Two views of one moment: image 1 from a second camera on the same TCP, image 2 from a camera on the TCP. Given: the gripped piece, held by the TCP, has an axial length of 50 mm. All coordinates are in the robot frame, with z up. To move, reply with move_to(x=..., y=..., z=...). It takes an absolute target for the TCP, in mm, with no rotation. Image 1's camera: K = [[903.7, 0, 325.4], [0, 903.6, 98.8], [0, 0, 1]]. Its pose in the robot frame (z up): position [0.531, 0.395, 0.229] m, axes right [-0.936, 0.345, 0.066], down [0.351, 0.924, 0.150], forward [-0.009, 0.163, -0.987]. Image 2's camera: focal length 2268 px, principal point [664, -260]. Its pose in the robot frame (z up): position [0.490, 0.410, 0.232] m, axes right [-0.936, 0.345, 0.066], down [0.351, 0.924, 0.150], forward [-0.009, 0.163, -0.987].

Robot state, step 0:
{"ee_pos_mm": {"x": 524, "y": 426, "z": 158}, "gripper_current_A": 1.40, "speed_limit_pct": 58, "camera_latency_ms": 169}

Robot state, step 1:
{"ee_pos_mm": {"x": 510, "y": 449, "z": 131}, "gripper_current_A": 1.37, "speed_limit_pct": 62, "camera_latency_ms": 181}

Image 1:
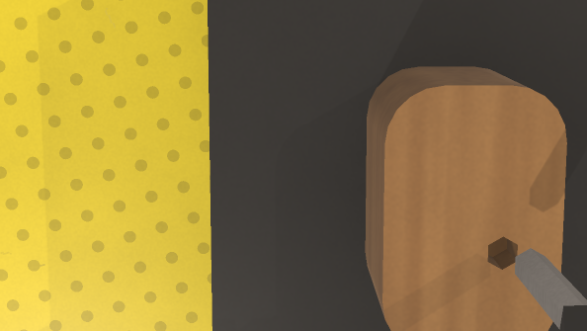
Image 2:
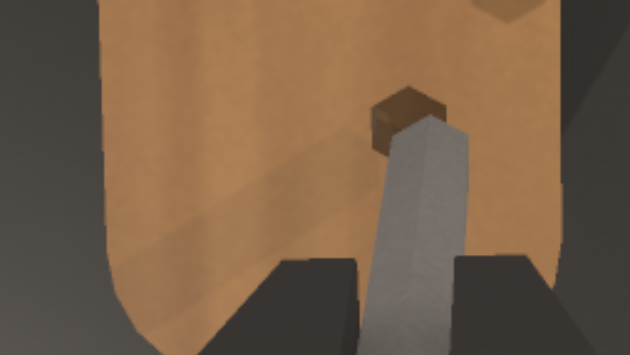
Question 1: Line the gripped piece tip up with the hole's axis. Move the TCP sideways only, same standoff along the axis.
move_to(x=512, y=449, z=131)
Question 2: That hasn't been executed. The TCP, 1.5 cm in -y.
move_to(x=510, y=434, z=131)
